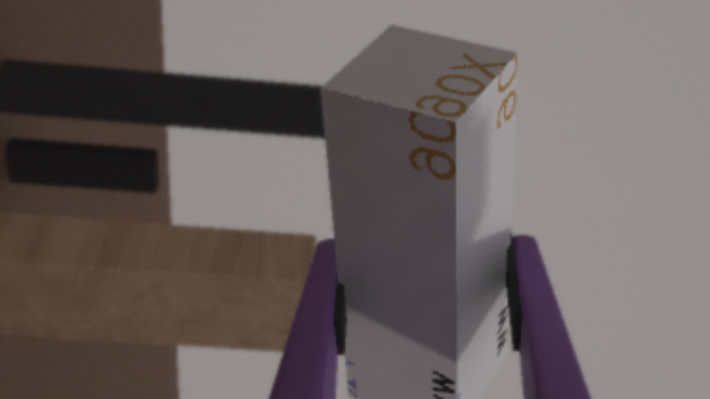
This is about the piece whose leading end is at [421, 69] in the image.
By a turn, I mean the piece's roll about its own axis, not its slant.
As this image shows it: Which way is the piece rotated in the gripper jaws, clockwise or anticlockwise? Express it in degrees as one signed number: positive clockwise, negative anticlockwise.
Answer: 27

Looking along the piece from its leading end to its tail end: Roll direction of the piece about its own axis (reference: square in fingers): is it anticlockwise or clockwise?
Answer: clockwise
